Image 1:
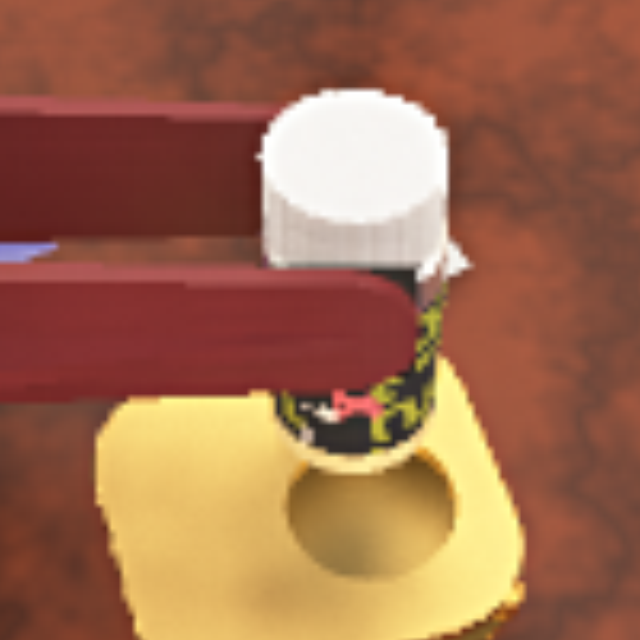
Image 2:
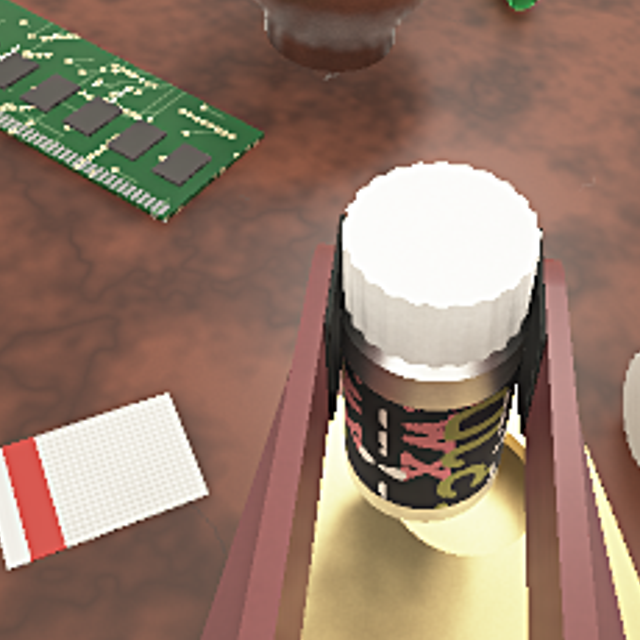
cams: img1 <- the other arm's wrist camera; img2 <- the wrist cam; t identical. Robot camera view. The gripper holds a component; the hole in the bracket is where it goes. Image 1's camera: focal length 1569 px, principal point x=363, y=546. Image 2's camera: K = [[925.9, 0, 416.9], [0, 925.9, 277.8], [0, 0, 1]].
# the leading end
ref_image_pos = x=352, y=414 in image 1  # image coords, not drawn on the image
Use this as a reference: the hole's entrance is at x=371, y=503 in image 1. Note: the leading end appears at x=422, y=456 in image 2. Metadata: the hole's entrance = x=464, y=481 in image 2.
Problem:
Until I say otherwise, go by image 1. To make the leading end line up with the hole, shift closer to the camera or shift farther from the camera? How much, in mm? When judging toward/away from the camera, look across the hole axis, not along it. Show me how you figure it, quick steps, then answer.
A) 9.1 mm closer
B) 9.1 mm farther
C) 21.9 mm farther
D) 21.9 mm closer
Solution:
Image 1: leading end at x=352, y=414, hole at x=371, y=503
Image 2: leading end at x=422, y=456, hole at x=464, y=481
Let g be the gap along the axis, d the offset away from image 1's camera, and s the offset to the right in image 1
s ≈ -3.4 mm
In image 1 it looks 14.0 mm out along the axis: 0.48 g + 0.88 d + 0.01 s = 14.0
In image 2 it looks 1.3 mm out along the axis: 0.49 g - 0.22 d + 0.84 s = 1.3
Solving: g = 12.6 mm, d = 9.1 mm
Answer: A
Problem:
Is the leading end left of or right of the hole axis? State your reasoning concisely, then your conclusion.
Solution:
Leading end at x=352, y=414, hole at x=371, y=503
Gap along the axis ≈ 12.4 mm
Pushed straight in, it lands at x=352, y=454
Its miss has a component of 20.4 px left
Scale that way ≈ 6.09 px/mm
Offset = 20.4 / 6.09 = 3.3 mm
Answer: Left
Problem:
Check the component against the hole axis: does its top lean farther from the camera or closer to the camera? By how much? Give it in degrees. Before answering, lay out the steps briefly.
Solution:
If it were straight, the component would be seen about 32° from end-on
It's seen about 37° from end-on
Its top leans 37 - 32 = 5° farther from the camera, so its leading end points closer to the camera
Answer: Farther, 5°
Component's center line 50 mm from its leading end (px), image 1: x=354, y=184
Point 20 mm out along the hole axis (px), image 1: x=373, y=440
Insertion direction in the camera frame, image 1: [-0.01, 0.46, 0.89]
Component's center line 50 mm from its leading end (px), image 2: x=439, y=258
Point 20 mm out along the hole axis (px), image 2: x=484, y=424
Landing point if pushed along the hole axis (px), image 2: x=412, y=491
